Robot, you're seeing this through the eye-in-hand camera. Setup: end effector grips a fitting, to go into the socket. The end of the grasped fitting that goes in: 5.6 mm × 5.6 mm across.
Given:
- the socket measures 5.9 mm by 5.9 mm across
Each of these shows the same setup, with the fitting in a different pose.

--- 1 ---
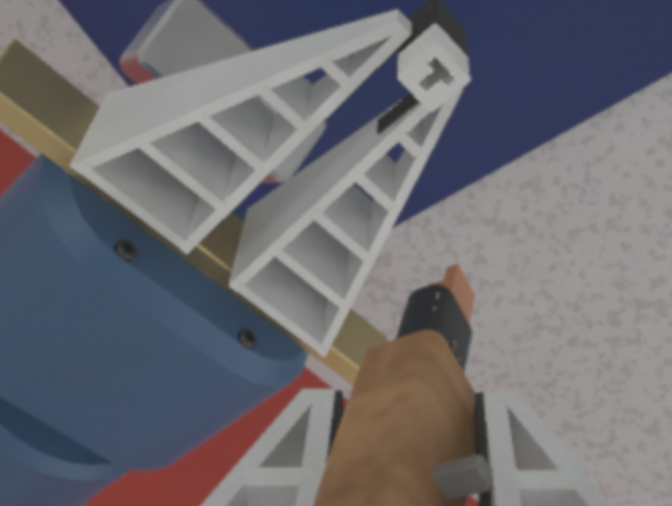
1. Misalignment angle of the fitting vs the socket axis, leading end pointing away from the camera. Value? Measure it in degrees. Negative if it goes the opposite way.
5

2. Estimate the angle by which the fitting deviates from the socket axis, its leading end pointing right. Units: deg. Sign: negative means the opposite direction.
9

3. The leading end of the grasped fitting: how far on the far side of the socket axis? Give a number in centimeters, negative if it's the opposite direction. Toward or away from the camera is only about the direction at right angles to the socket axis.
-0.17

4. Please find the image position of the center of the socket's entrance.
(433,78)

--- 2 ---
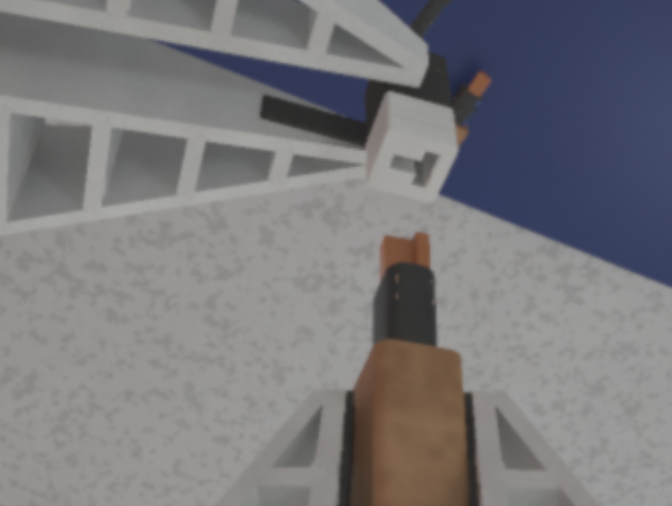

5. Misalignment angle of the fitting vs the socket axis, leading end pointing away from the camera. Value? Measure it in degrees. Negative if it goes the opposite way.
-6

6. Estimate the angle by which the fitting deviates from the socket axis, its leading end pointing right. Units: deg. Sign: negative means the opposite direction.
2

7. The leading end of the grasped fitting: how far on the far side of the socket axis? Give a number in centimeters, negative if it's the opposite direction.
0.41

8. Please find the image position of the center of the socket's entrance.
(411,167)

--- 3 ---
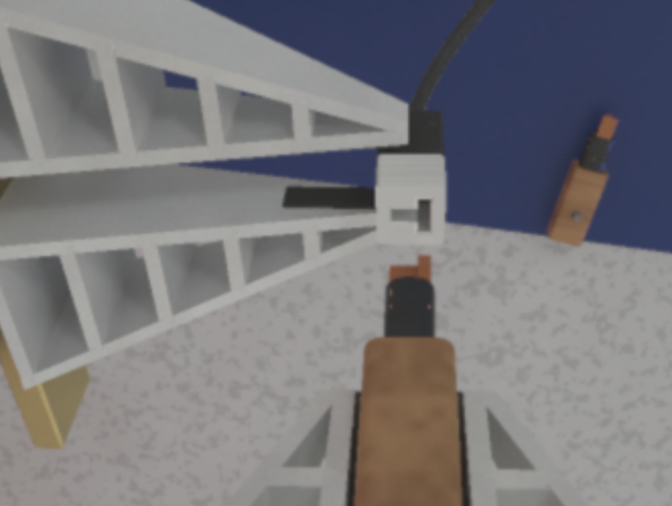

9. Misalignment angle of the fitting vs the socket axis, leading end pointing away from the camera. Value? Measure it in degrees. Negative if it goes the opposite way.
0

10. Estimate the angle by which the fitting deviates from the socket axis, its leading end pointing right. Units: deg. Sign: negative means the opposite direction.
0

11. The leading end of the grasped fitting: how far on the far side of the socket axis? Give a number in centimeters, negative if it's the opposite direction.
0.00

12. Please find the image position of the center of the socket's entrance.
(410,216)
